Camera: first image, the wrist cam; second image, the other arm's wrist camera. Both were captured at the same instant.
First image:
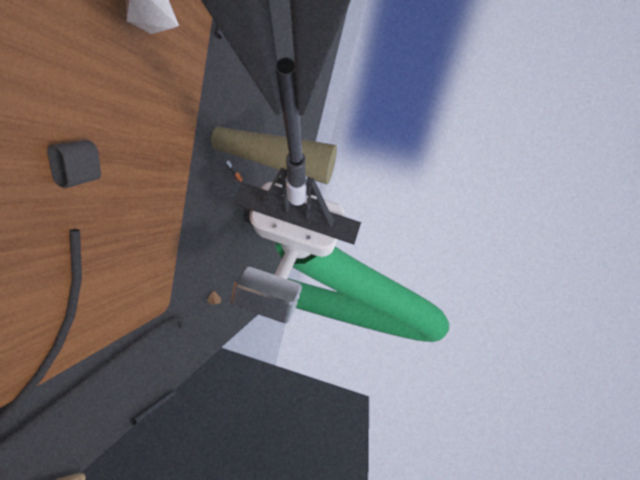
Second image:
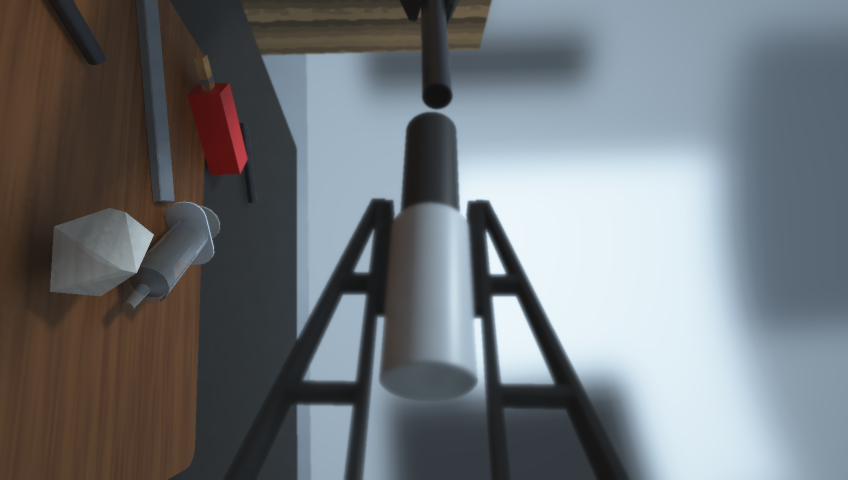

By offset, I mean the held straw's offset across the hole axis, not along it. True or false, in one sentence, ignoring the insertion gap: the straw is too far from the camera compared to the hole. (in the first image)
False, it is not too far from the camera.

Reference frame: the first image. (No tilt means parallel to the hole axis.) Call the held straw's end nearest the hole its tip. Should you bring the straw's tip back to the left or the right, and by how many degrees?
The left, 2°
